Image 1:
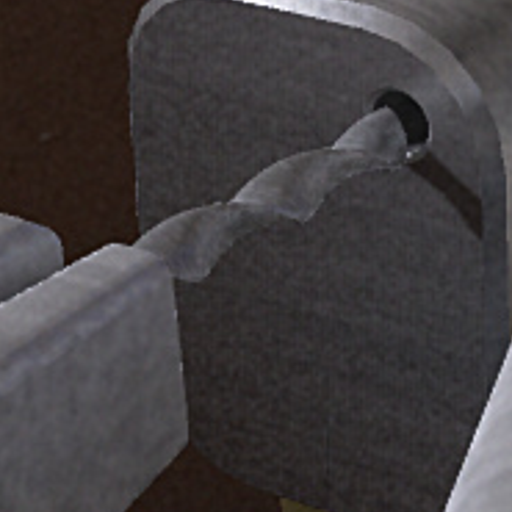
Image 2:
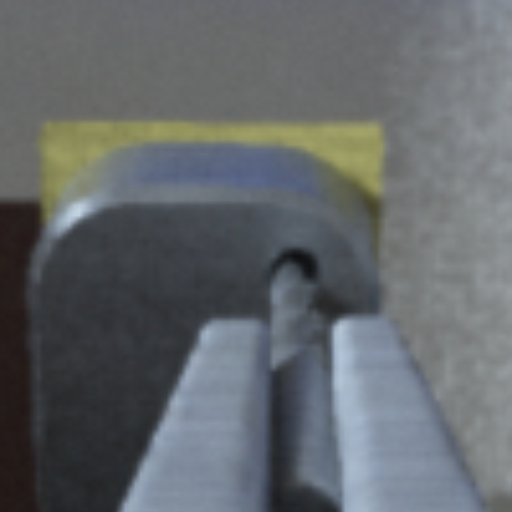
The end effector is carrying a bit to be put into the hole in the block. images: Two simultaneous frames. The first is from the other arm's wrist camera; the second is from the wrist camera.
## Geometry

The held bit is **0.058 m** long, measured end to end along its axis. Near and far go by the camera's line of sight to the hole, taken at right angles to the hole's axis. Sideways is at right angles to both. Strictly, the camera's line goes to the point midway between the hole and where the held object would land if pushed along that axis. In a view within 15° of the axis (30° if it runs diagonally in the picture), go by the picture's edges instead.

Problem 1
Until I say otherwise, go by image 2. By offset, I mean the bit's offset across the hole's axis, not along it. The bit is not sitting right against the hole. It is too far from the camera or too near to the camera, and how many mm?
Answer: Too far from the camera, by 1 mm.
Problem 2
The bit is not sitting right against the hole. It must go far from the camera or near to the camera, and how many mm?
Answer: Near to the camera, by 1 mm.
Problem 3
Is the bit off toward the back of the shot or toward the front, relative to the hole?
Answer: Toward the back
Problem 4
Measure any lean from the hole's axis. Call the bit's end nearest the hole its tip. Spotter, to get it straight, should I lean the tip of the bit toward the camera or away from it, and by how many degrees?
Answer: Toward the camera, 6°
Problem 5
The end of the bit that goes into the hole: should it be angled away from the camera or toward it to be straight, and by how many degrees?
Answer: Toward the camera, 6°
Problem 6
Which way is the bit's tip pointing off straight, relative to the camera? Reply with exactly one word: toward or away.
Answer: away
